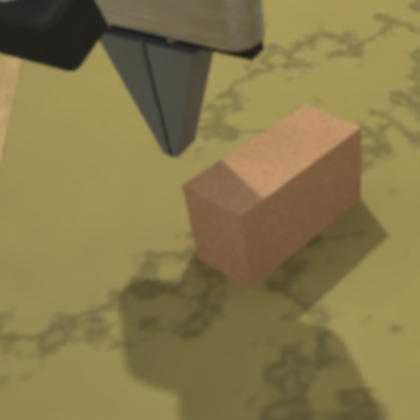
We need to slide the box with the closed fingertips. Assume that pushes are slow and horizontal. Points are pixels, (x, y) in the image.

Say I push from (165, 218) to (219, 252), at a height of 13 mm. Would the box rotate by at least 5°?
Yes.
